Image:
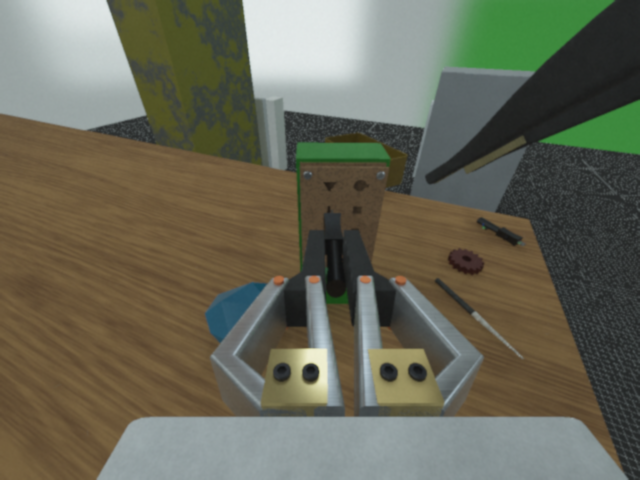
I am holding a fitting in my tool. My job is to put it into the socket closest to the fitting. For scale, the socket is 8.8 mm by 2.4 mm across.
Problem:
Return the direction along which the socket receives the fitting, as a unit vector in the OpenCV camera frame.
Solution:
[-0.04, -0.61, 0.79]
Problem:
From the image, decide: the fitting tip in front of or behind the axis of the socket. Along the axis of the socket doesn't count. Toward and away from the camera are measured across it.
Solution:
In front
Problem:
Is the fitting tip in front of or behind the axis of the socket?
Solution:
In front
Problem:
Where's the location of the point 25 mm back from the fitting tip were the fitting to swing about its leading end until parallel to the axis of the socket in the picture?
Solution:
(334, 235)
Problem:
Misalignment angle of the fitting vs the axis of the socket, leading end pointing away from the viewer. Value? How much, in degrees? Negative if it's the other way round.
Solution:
0
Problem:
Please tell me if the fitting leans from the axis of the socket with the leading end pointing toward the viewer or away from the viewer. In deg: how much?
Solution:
0 degrees
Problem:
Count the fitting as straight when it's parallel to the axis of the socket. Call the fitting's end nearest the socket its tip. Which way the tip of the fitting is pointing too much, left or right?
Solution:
It points too much to the right.
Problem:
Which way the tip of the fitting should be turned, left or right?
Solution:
It should be turned to the left.
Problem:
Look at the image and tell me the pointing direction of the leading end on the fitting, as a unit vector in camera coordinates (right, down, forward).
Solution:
[0.00, -0.62, 0.79]
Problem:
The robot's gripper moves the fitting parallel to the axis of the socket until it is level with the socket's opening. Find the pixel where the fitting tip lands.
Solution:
(330, 204)
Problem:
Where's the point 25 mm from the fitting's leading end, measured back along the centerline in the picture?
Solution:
(333, 235)
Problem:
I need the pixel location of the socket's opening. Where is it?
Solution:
(328, 210)
